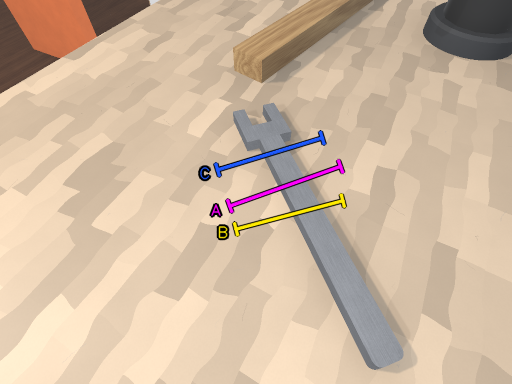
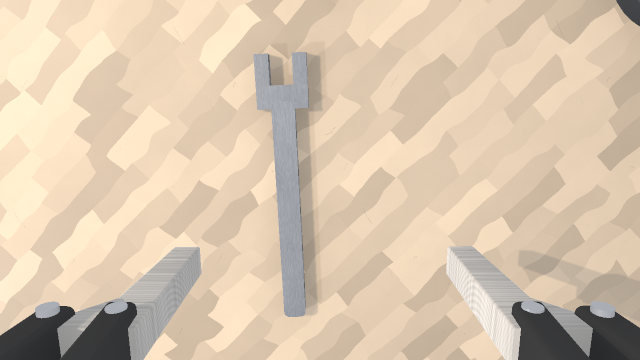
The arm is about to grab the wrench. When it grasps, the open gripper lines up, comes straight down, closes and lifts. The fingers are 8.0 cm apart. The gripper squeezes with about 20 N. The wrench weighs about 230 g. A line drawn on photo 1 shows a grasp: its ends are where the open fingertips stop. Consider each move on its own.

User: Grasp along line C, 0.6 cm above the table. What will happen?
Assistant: It's held firmly, and lifts cleanly.

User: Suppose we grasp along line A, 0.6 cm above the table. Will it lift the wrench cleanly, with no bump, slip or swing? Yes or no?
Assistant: Yes
